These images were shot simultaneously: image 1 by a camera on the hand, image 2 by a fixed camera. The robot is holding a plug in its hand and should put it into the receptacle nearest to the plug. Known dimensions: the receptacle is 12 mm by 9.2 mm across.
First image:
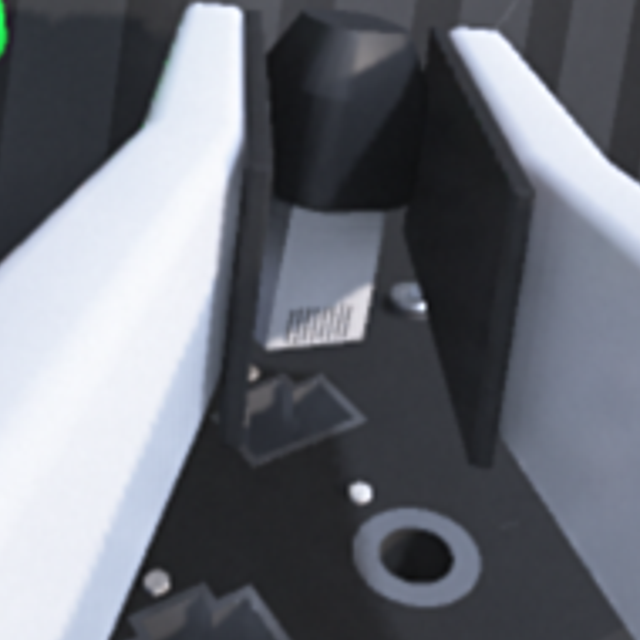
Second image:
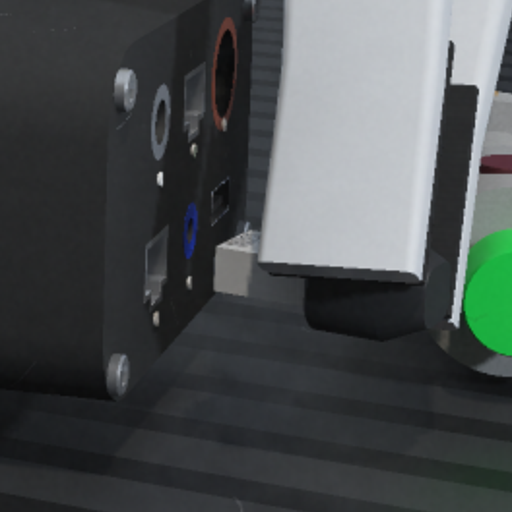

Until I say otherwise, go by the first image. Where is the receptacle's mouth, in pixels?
(288, 418)
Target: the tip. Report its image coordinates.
(296, 329)
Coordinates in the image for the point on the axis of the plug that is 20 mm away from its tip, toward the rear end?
(333, 138)
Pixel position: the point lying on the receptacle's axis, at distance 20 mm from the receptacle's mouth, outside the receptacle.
(288, 241)
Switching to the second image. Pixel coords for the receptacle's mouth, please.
(156, 263)
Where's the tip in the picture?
(230, 259)
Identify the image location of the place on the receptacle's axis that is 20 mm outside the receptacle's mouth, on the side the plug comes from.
(290, 275)
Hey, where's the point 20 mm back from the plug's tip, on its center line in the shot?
(357, 281)
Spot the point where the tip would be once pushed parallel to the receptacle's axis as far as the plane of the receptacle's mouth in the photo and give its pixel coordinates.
(156, 253)
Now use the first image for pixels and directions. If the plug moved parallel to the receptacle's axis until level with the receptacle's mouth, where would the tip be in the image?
(296, 427)
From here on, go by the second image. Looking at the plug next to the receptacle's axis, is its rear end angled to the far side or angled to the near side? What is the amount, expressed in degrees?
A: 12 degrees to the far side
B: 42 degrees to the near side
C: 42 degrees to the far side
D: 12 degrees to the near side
D
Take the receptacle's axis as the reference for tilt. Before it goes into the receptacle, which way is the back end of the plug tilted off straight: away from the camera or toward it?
The back end is tilted 12° toward the camera.
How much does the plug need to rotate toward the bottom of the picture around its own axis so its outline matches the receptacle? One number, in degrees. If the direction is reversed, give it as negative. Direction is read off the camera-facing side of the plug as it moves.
0
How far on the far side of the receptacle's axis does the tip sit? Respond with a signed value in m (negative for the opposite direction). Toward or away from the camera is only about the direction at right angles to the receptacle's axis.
-0.0004
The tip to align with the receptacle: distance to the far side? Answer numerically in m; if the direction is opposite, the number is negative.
0.0004
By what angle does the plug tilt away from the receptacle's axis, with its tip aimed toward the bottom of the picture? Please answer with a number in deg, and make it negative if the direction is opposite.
-4
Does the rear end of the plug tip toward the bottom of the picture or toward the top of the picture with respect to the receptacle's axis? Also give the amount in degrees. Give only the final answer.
4 degrees down
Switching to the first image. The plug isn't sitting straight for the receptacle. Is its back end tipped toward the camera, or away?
Away
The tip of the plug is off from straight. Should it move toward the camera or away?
away
